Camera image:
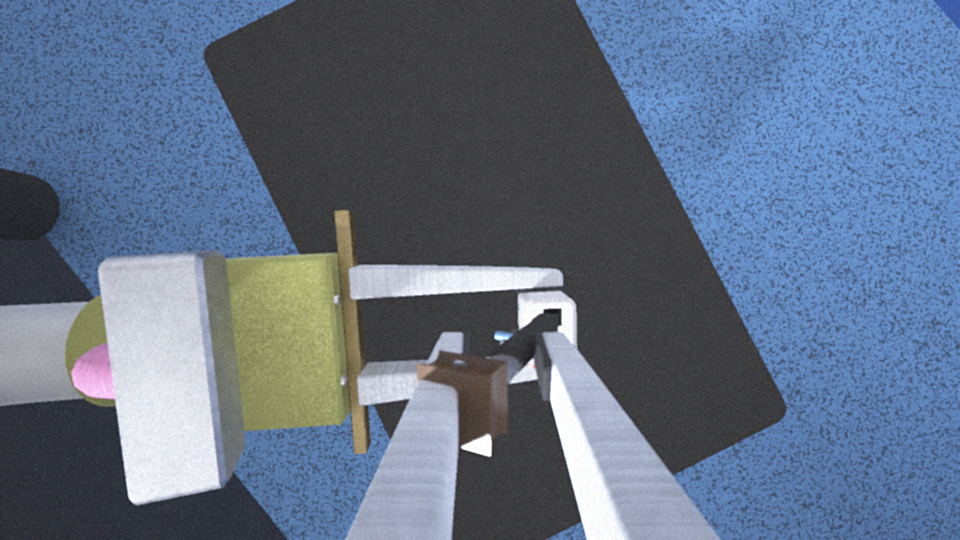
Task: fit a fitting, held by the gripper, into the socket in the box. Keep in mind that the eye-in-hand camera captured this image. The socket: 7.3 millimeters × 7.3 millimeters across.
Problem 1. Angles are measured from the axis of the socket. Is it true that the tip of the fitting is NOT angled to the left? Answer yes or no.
yes
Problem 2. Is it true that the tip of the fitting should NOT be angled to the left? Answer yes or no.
no
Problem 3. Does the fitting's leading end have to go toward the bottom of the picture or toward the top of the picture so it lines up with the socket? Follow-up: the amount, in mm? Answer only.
0.8 mm down
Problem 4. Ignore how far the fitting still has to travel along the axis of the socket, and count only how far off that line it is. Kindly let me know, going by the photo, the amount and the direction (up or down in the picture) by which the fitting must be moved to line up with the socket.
Down, 0.8 mm
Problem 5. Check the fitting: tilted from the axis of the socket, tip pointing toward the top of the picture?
yes
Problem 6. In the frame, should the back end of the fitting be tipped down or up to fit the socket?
up
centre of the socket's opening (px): (552, 317)
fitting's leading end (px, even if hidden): (550, 321)
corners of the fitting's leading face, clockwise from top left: (544, 314), (557, 315), (557, 329), (544, 327)
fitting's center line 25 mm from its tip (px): (526, 343)
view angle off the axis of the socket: 15.3°
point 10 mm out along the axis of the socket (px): (557, 322)
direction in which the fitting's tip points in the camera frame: [0.45, -0.16, 0.88]
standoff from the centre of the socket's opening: 11.3 mm
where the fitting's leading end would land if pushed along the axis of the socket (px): (546, 315)
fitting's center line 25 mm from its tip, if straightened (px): (564, 339)
